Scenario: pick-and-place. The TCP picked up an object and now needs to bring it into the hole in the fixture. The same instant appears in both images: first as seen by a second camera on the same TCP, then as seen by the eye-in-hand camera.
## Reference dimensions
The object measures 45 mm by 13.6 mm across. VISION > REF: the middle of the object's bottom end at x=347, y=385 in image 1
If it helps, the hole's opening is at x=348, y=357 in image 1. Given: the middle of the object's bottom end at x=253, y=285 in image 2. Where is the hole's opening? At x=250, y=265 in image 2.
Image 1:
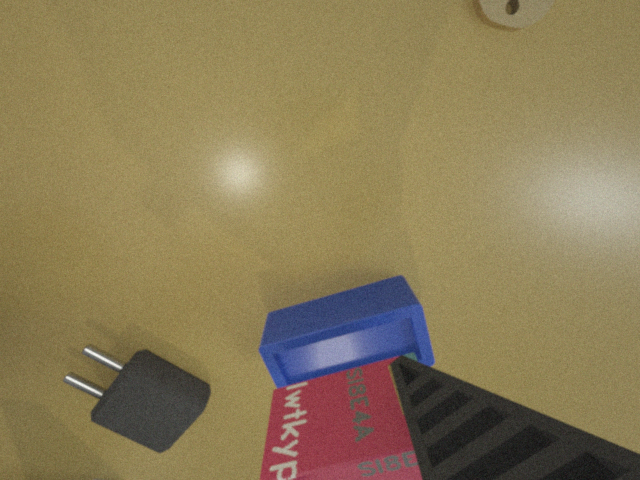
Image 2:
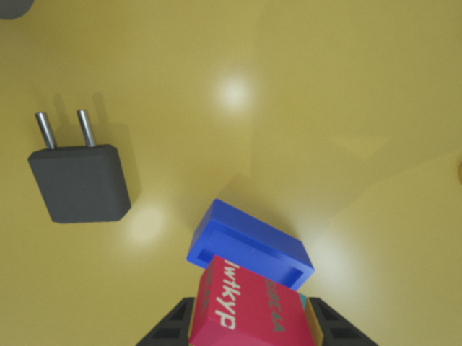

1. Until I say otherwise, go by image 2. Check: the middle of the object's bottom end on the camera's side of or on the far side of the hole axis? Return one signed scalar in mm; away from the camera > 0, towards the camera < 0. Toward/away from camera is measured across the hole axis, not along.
-2

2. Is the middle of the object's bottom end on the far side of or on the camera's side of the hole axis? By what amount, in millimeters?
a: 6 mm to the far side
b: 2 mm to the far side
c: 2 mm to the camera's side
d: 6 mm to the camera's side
c

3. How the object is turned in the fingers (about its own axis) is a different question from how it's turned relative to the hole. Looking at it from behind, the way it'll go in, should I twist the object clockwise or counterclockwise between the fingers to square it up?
counterclockwise

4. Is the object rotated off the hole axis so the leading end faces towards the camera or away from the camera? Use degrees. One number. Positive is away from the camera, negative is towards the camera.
0
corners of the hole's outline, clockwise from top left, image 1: x=272, y=354, x=411, y=317, x=422, y=359, x=290, y=393
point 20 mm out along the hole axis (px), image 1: x=355, y=406
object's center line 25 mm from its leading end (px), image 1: x=359, y=473
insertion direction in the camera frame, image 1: [-0.01, -0.35, 0.94]
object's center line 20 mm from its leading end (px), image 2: x=258, y=334
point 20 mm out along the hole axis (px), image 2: x=254, y=301
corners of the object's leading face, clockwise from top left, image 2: x=215, y=255, x=304, y=295, x=288, y=312, x=202, y=275
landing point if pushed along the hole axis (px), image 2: x=251, y=261
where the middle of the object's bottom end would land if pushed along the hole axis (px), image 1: x=343, y=353
